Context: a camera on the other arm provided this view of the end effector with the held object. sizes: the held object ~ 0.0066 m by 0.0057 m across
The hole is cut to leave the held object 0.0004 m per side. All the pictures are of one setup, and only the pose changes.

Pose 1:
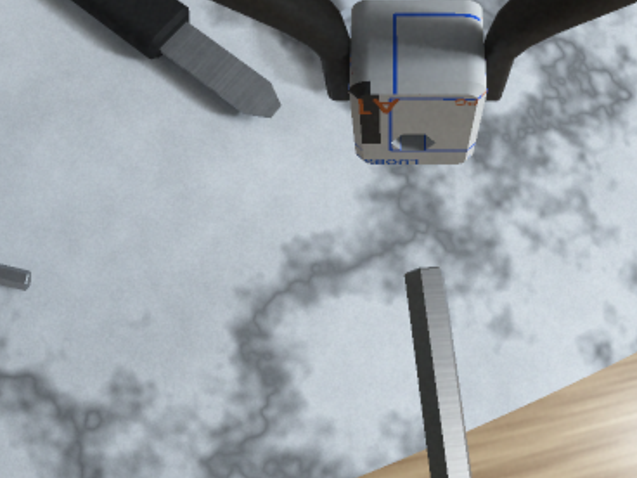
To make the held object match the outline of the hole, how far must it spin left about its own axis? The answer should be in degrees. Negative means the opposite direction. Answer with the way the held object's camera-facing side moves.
18

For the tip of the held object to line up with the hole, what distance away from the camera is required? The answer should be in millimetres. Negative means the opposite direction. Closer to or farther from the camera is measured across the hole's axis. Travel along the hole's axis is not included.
0.0

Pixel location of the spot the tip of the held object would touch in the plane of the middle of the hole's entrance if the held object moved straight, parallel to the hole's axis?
x=422, y=142

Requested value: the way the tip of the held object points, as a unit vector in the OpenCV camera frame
[-0.12, -0.94, 0.33]

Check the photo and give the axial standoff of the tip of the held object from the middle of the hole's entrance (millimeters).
22.1

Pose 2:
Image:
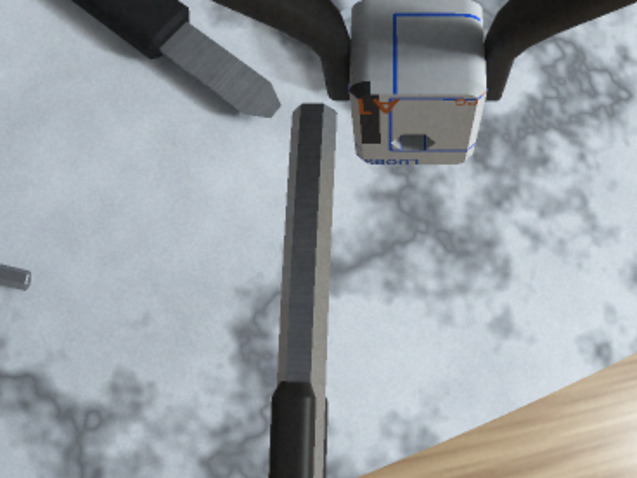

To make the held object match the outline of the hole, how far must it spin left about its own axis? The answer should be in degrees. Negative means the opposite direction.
-2

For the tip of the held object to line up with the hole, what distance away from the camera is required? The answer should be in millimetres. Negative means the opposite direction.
16.1

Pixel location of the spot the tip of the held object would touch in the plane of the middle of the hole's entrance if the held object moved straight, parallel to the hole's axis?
x=315, y=96

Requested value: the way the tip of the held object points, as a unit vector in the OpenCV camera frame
[0.02, -0.96, 0.27]

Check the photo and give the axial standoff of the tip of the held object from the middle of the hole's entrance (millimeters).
2.3

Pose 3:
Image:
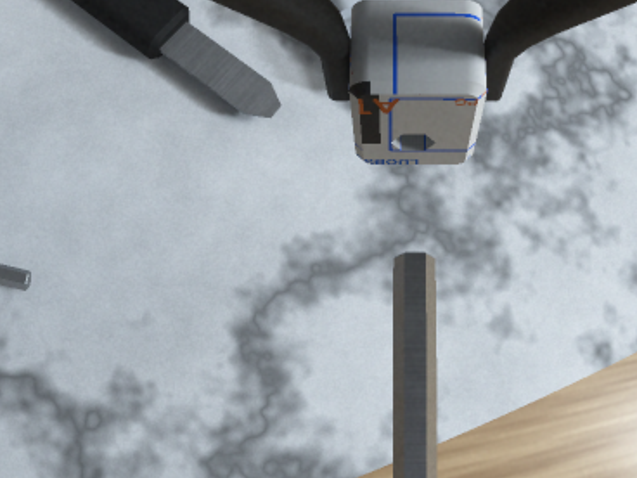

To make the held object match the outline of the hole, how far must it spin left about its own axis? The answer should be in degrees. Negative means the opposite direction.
0

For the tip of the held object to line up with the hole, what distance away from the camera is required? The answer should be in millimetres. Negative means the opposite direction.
0.0

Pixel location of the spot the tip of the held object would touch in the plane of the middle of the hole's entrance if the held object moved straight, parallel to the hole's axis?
x=413, y=142

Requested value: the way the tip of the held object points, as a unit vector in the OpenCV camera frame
[0.00, -0.94, 0.33]

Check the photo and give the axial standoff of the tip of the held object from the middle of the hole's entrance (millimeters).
19.5

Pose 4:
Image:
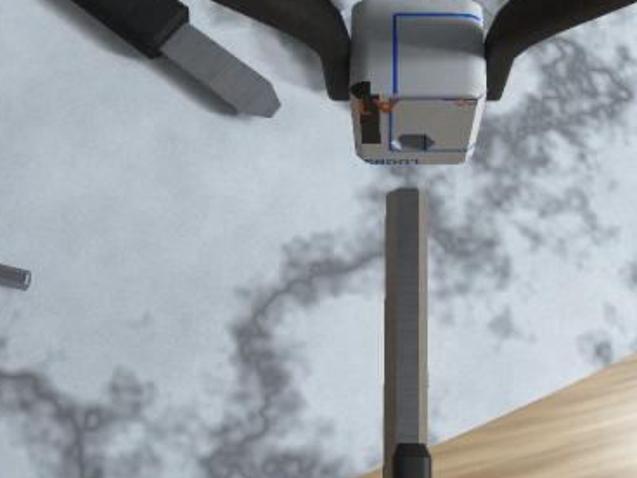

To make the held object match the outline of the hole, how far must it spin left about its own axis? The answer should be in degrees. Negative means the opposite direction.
4

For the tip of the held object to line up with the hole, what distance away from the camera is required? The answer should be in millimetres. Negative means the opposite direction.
1.8

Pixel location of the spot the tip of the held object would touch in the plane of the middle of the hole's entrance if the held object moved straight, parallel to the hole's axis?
x=406, y=138

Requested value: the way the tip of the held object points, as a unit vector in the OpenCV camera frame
[0.01, -0.95, 0.32]

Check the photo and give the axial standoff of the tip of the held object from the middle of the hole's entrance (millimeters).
9.6

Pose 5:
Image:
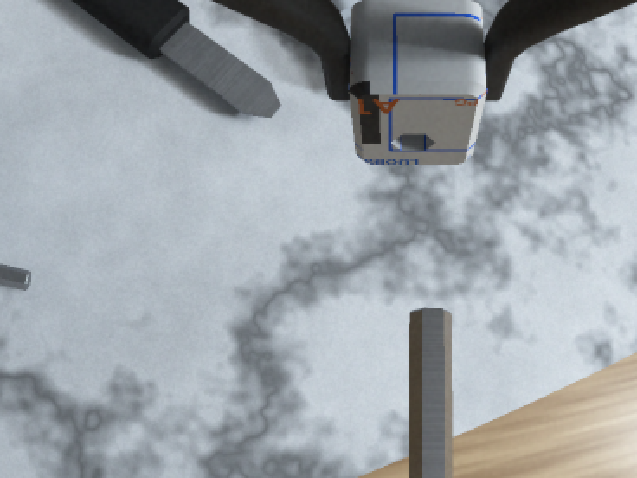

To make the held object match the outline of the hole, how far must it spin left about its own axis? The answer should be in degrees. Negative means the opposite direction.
6

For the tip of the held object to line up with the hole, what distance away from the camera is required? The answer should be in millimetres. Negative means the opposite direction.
0.4

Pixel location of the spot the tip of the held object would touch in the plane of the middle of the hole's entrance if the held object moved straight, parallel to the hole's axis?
x=428, y=141

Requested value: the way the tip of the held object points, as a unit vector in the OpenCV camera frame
[0.01, -0.95, 0.32]

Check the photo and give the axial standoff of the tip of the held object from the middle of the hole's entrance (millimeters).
28.5
